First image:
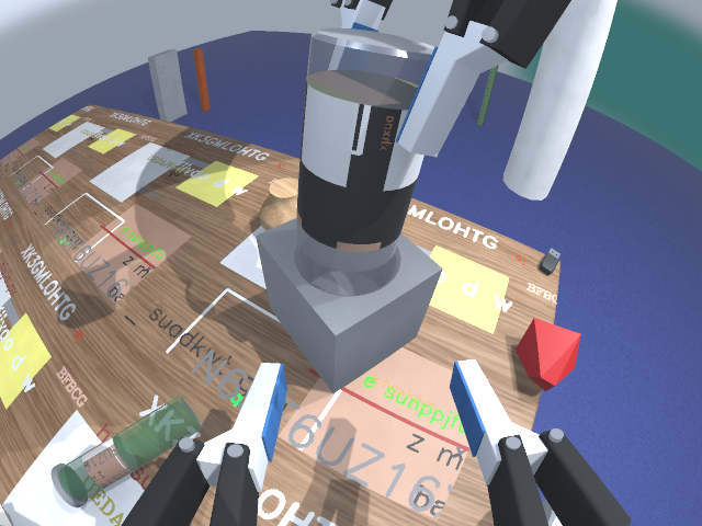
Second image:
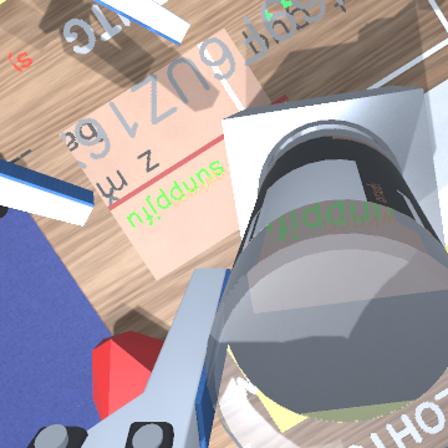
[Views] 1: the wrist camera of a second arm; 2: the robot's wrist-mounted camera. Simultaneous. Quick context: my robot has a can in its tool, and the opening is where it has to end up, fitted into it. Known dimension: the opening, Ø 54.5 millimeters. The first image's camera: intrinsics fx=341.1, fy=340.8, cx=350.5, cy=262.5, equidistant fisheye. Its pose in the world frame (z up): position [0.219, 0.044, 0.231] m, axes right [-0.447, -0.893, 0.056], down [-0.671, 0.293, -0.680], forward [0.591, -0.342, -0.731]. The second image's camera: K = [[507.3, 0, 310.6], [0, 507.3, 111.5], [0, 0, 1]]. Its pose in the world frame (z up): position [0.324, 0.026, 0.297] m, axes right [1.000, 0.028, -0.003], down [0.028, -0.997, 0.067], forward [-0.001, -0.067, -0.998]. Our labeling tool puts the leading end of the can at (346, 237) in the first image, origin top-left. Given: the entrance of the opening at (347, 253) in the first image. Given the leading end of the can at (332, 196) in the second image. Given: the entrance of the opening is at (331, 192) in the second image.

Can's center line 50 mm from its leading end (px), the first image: (361, 151)
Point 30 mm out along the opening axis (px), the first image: (350, 210)
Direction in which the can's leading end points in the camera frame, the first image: [-0.14, 0.70, 0.70]
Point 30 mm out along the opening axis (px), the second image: (334, 212)
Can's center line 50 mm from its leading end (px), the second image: (337, 255)
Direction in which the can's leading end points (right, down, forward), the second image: [0.01, -0.16, 0.99]
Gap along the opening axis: 12.5 mm
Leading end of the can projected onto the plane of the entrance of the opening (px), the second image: (331, 189)
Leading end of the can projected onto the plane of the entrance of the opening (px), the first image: (345, 254)
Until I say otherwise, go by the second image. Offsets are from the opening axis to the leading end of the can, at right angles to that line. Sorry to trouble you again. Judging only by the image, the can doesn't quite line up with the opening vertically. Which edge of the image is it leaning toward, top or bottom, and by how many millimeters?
Top, 1.5 mm
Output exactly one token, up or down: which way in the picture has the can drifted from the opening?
up
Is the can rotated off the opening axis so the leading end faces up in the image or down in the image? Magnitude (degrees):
Up, 5.3°
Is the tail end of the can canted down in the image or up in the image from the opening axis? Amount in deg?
Down, 5.3°
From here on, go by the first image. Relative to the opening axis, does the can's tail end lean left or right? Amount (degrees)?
Right, 4.8°
